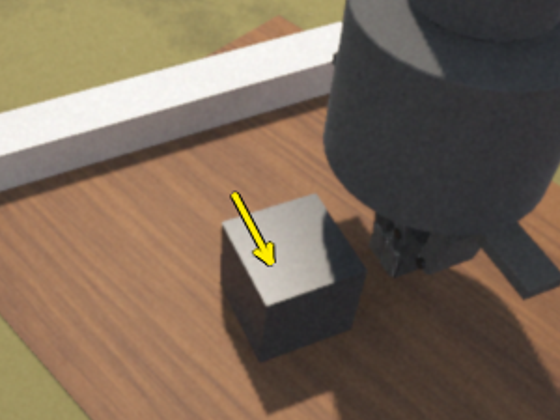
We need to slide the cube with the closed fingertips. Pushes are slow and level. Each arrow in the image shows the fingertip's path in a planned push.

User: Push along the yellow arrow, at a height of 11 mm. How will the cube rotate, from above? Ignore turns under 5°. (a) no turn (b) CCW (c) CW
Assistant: a

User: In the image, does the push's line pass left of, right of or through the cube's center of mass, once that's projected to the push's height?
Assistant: Through it

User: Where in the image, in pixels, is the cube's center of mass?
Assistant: (288, 277)

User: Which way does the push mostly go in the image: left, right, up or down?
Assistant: down

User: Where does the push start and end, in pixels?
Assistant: From (234, 195) to (270, 261)
